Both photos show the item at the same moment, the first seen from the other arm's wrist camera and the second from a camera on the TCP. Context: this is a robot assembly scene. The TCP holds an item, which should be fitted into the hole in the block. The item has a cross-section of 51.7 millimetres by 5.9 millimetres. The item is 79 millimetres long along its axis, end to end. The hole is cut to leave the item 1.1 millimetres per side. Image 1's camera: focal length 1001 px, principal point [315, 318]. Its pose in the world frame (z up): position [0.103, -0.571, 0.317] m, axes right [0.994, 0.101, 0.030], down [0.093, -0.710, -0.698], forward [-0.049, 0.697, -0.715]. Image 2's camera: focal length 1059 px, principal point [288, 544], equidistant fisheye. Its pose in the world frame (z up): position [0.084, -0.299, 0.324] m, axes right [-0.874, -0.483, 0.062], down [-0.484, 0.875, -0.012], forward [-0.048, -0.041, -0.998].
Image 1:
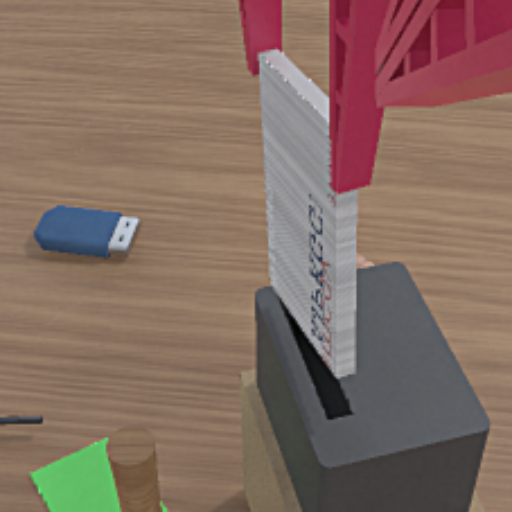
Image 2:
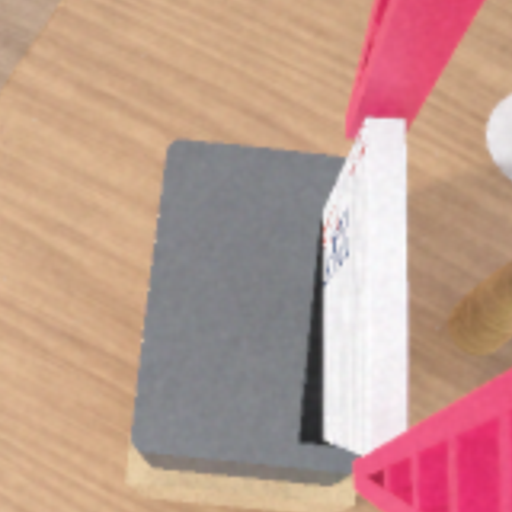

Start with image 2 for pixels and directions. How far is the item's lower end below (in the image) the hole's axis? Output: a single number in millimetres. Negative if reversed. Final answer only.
1.1

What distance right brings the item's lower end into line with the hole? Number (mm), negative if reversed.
-1.1

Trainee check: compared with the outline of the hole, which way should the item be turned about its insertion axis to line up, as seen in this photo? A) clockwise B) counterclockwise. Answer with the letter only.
A

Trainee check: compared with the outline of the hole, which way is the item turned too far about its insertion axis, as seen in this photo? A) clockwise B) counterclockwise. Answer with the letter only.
B

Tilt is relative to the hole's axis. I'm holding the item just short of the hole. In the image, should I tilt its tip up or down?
Down
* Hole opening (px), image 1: [313, 352]
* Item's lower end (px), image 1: [310, 325]
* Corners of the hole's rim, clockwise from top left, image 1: [278, 297], [301, 292], [353, 413], [328, 419]
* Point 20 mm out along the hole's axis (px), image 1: [315, 307]
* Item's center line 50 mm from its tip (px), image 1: [307, 184]
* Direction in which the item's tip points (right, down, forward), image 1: [0.01, 0.79, 0.61]
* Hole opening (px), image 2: [327, 330]
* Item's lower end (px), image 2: [337, 324]
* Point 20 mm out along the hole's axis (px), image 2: [336, 310]
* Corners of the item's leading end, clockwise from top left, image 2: [323, 210], [349, 210], [350, 439], [324, 440]
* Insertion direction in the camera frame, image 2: [-0.06, 0.01, 1.00]
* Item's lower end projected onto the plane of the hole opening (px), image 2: [332, 334]
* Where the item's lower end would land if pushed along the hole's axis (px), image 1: [309, 350]

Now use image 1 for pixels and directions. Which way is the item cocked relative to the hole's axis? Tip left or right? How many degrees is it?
Right, 2.7°
